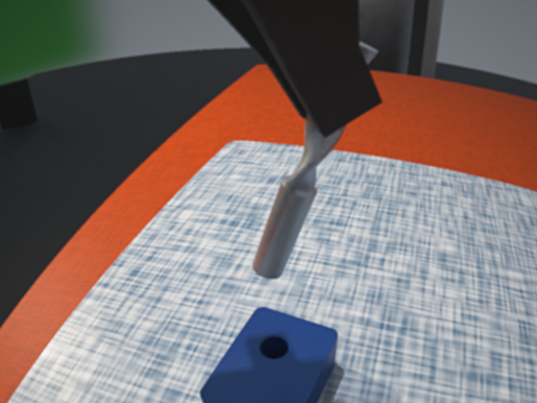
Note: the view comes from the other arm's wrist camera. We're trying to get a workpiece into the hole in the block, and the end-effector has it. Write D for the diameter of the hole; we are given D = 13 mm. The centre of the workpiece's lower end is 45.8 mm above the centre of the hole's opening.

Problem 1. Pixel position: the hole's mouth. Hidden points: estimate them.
[274, 346]
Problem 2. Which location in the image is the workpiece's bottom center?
[266, 270]
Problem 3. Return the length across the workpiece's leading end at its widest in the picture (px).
25 px
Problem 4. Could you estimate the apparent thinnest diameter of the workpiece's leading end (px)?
17 px
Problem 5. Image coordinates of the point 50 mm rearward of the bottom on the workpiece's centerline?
[312, 153]
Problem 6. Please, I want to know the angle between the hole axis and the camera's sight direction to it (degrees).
39 degrees
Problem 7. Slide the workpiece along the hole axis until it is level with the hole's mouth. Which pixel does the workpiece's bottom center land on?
[272, 348]
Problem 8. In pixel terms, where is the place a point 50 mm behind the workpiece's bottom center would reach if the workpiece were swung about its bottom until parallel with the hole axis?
[259, 143]
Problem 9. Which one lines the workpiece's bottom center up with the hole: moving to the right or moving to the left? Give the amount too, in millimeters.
right, 1.2 mm
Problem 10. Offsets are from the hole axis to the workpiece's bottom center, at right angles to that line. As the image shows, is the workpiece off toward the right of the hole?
No
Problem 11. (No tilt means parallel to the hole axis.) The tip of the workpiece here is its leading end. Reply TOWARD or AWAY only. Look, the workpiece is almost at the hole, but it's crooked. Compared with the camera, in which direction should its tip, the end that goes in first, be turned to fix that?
TOWARD
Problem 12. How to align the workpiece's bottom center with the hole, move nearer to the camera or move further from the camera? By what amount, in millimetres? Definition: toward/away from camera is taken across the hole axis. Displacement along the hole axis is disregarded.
further, 1.0 mm
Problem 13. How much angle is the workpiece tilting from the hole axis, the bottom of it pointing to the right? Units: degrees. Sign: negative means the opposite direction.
-18
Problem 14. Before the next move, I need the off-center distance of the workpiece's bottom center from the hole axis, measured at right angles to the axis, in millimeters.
1.5 mm
